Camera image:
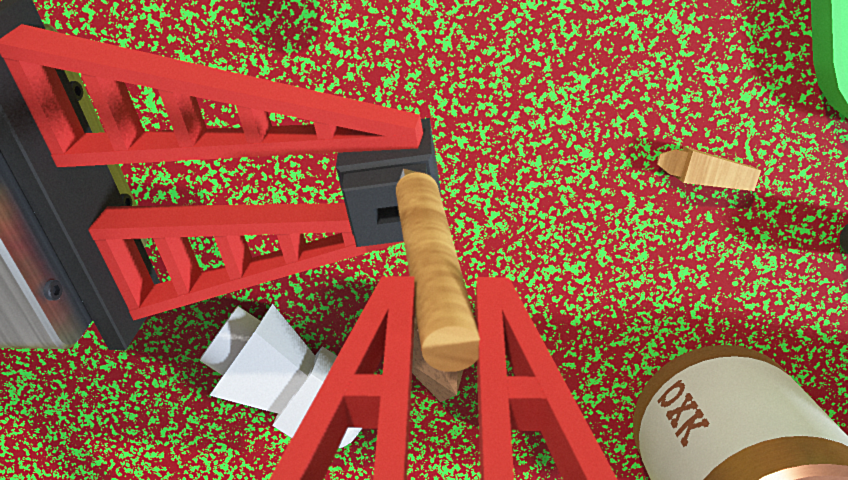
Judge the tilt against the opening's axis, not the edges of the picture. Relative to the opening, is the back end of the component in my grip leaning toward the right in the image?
Yes
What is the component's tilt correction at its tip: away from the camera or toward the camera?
The tip needs 7.3° toward the camera.
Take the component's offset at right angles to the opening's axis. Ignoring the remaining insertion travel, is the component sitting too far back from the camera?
No.
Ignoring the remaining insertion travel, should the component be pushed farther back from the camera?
Yes.
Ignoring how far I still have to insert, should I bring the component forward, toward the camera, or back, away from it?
I should bring it back.
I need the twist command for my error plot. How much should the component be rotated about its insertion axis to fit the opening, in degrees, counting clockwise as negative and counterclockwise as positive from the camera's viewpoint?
26.1°
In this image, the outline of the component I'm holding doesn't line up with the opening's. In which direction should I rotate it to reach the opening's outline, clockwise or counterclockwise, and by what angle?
Counterclockwise, 26.1°.
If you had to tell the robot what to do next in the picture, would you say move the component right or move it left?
I'd say move it left.
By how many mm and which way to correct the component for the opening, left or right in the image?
4.8 mm left
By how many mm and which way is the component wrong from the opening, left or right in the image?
4.8 mm right
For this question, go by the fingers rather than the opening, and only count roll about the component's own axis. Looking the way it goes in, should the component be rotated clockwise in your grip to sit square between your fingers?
No
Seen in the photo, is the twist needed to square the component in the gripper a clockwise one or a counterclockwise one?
It's a counterclockwise twist.
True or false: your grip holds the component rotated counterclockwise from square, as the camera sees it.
False
